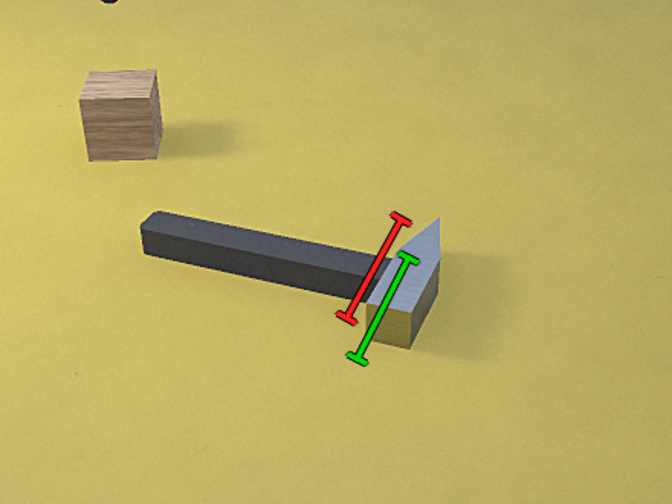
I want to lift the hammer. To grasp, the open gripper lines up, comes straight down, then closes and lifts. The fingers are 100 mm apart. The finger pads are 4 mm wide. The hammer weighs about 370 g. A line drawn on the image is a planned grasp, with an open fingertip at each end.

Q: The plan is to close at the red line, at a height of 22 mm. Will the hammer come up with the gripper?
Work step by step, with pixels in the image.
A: Open fingertips: [346, 318] and [401, 219]
Way in: clear.
Between the pads: nothing. They close 4 mm short of it.
Answer: No
